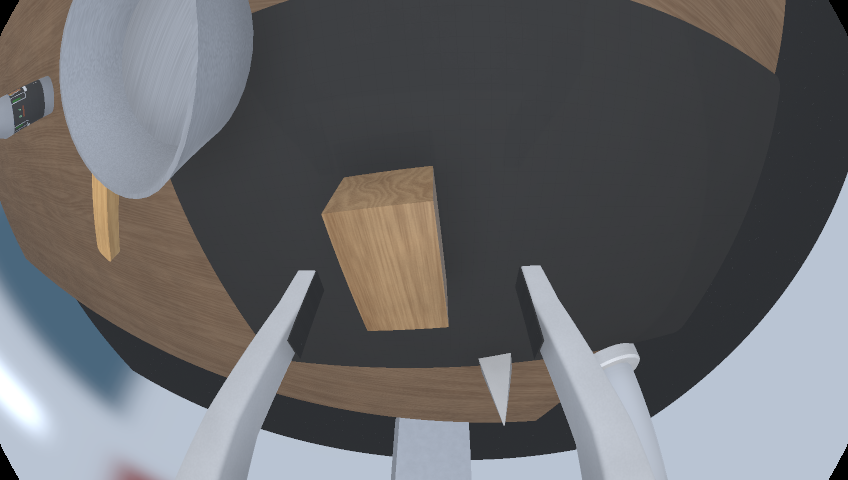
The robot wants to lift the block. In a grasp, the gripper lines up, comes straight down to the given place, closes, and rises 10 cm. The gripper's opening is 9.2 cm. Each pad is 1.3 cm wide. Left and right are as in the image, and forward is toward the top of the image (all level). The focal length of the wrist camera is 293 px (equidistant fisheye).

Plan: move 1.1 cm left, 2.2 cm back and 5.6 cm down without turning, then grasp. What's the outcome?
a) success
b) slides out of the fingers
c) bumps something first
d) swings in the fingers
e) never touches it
a
